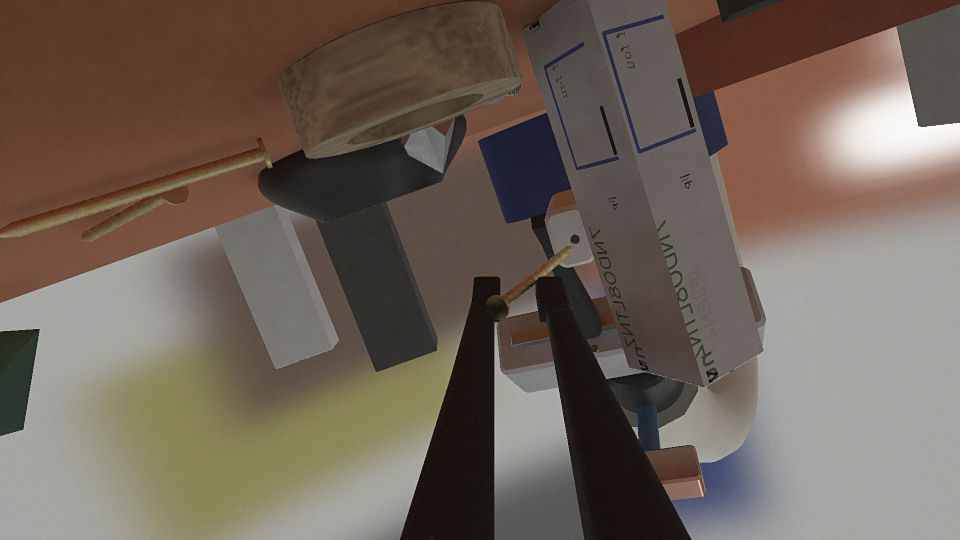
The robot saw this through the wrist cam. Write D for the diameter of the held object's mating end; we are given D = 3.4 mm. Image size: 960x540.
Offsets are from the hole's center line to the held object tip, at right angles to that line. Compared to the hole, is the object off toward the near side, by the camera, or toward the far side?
Toward the near side, 1 mm.
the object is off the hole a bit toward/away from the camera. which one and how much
toward, 1 mm
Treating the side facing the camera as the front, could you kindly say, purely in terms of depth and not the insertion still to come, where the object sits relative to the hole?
In front of it
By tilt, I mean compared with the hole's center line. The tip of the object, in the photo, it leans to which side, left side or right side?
right
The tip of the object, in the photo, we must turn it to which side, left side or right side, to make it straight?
left
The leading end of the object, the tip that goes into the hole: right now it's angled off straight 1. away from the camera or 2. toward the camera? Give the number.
2
